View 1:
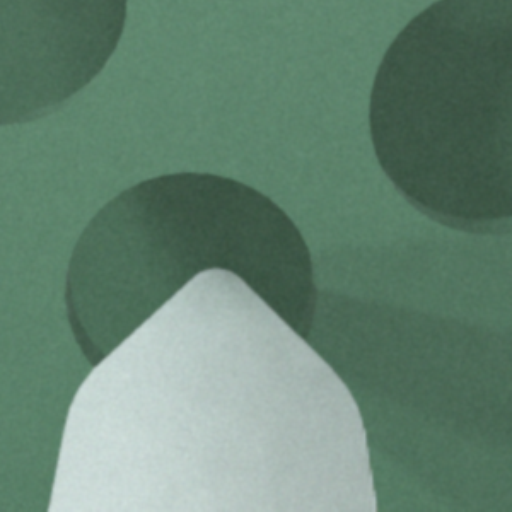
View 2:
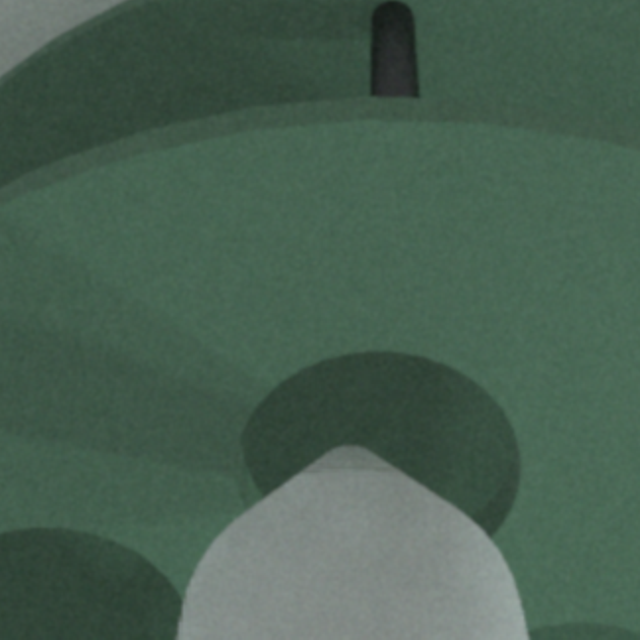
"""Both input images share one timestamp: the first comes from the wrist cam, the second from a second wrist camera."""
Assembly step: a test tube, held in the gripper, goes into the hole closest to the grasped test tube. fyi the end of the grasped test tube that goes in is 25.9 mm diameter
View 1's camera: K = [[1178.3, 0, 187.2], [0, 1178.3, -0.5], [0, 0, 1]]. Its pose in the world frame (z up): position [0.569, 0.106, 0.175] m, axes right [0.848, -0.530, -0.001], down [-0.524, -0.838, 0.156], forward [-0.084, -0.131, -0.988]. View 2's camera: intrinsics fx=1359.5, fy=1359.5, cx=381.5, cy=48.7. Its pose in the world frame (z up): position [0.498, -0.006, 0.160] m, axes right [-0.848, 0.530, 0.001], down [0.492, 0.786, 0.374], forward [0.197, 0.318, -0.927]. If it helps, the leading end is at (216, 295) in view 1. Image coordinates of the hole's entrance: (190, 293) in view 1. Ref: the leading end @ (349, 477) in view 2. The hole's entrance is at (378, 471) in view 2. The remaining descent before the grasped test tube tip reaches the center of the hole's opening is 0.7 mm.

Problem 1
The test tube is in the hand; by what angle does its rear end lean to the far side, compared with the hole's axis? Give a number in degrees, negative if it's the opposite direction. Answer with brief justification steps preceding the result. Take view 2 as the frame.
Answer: If it were straight, the test tube would be seen about 39° from end-on
It's seen about 29° from end-on
Its rear end leans 39 - 29 = 10° to the near side, so its leading end points to the far side
Answer: -10
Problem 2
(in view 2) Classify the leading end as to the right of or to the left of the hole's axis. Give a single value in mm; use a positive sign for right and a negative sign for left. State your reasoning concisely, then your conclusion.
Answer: Leading end at (349, 477), hole at (378, 471)
Gap along the axis ≈ 0.7 mm
Pushed straight in, it lands at (349, 472)
Its miss has a component of 29.0 px left
Scale that way ≈ 10.79 px/mm
Offset = 29.0 / 10.79 = 2.7 mm
Answer: -2.7
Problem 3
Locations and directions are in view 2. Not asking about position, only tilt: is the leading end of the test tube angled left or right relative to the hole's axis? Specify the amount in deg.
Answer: 2 degrees left
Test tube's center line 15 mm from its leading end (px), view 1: (215, 388)
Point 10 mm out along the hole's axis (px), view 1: (191, 335)
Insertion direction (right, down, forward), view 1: [0.00, -0.16, 0.99]
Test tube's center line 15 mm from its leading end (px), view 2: (350, 571)
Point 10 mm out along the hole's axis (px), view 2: (378, 548)
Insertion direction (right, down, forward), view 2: [0.00, -0.37, 0.93]
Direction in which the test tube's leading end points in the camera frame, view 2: [-0.03, -0.20, 0.98]
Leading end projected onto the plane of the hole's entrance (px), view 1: (216, 292)
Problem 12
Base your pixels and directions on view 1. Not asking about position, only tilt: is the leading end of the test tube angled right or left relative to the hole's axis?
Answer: Right
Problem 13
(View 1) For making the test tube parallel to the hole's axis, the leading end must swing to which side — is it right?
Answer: No
